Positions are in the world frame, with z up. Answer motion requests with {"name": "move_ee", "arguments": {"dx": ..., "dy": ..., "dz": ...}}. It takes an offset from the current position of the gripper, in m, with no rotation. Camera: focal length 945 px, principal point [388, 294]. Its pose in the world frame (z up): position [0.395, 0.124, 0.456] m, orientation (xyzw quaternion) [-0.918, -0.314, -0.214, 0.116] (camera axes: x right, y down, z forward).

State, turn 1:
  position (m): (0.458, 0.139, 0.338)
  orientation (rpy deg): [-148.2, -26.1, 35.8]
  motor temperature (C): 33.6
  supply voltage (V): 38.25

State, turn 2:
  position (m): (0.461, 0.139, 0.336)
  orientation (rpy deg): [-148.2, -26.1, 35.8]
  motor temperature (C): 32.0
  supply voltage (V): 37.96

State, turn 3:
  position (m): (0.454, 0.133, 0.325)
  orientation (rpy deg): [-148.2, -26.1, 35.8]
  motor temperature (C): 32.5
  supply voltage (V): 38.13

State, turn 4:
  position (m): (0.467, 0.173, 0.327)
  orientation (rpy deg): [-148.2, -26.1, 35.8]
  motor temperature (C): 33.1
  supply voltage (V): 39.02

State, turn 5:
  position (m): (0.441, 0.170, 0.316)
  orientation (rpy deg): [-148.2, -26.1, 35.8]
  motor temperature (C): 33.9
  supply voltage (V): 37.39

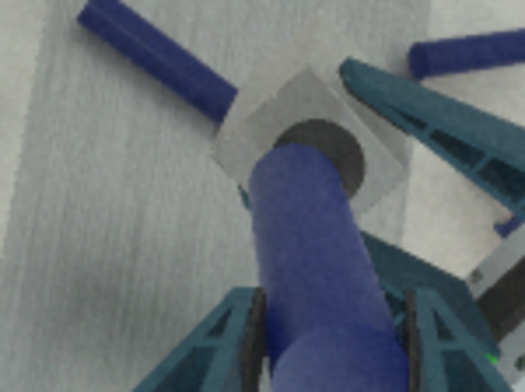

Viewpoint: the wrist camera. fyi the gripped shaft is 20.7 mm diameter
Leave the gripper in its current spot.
{"name": "move_ee", "arguments": {"dx": 0.000, "dy": 0.000, "dz": 0.000}}
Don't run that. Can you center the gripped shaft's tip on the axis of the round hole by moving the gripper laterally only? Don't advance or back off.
{"name": "move_ee", "arguments": {"dx": 0.003, "dy": 0.002, "dz": 0.002}}
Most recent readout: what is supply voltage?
37.39 V
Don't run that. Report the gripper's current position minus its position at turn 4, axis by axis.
(-0.026, -0.003, -0.011)
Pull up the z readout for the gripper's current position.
0.316 m
